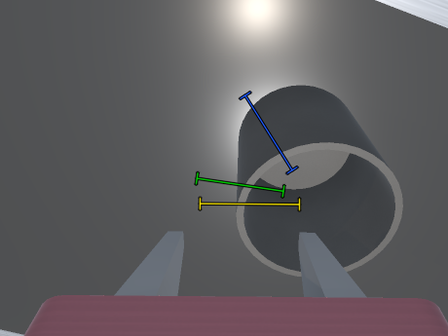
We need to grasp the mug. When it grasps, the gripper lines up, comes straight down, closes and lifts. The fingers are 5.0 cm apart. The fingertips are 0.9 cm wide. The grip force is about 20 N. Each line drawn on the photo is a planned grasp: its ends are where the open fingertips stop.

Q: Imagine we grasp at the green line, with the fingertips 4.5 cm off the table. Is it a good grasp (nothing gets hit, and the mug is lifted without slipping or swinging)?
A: Yes
